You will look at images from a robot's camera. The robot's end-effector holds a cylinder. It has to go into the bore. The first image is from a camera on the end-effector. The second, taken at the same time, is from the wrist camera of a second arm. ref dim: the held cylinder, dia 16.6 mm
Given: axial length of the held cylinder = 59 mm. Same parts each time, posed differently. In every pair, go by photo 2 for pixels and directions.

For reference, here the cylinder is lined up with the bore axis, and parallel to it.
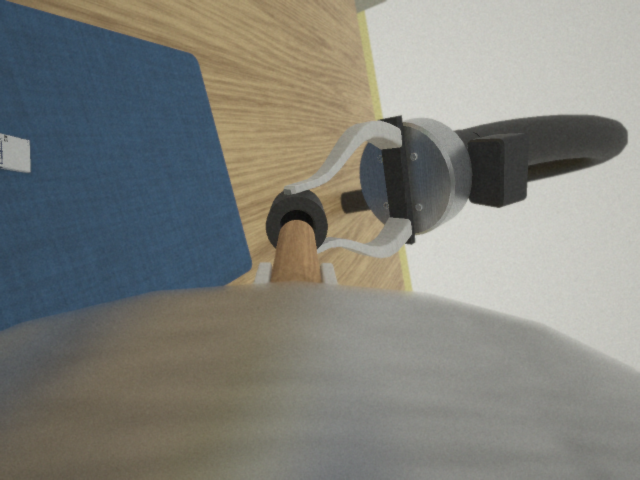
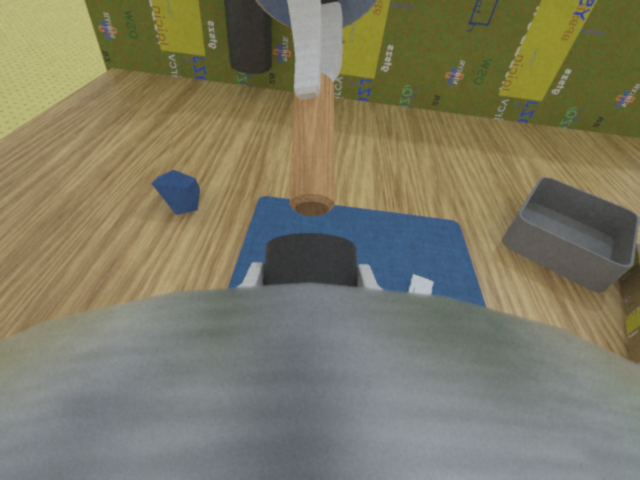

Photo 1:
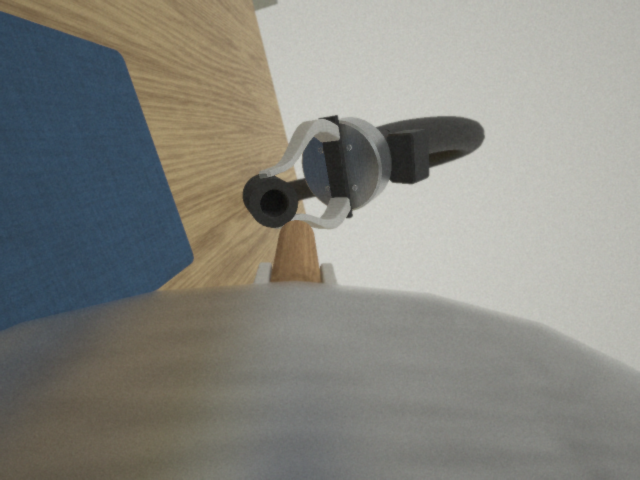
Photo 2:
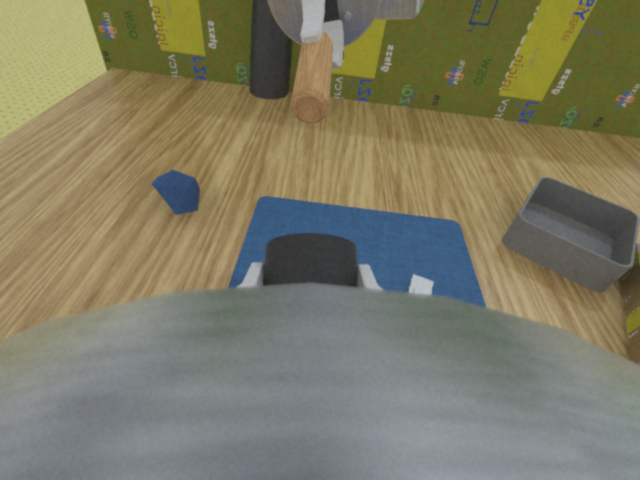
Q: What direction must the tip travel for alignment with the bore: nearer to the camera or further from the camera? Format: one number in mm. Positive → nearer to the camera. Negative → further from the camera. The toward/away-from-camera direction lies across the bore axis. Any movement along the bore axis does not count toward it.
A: 4.4

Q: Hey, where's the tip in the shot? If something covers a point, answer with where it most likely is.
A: (309, 109)

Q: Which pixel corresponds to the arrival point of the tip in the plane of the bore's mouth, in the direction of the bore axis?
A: (305, 253)

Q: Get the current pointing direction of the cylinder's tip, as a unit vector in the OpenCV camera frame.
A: [-0.06, 0.80, -0.59]

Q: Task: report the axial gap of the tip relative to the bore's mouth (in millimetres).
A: 64.9 mm

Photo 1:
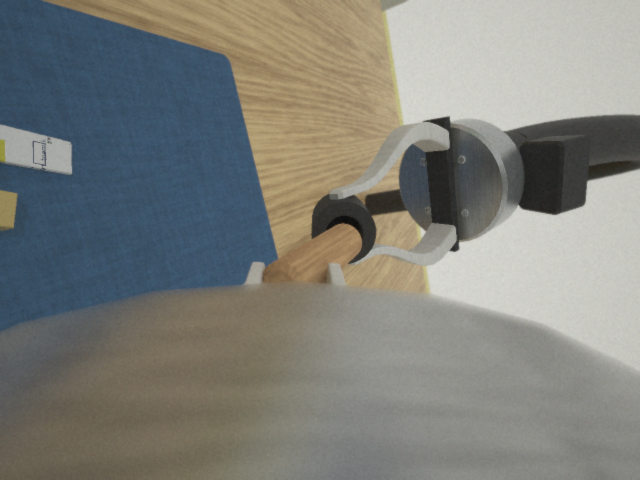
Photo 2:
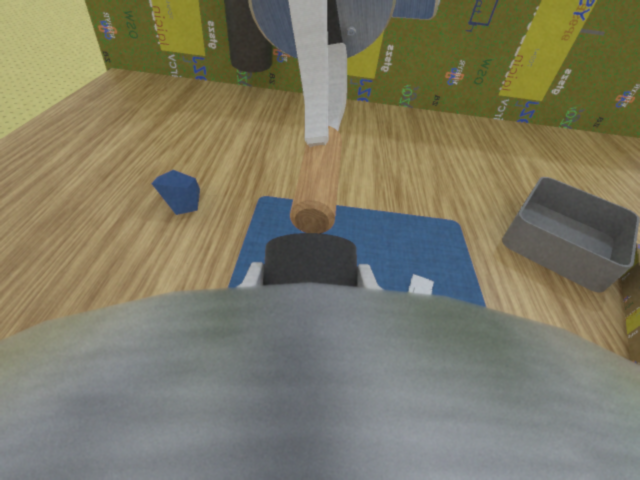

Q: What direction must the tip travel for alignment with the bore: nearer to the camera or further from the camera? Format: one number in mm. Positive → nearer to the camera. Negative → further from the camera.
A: -0.1

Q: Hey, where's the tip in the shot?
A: (311, 221)

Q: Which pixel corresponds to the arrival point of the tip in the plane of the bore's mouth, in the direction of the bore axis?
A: (311, 249)

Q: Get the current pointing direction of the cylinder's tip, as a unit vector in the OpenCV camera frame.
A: [-0.09, 0.71, -0.70]

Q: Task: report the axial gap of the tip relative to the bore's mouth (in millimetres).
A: 10.6 mm
